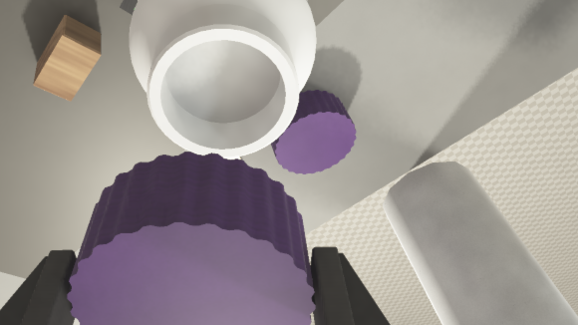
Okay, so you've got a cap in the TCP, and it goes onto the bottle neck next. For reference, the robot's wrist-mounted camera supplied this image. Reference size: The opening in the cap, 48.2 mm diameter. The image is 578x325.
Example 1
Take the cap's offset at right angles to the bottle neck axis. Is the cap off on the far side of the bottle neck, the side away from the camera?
Yes
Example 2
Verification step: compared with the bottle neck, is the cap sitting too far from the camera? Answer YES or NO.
YES
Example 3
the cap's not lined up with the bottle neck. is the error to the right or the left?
to the left
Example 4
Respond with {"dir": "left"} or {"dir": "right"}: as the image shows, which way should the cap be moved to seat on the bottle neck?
{"dir": "right"}
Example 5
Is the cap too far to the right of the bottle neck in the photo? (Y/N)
N
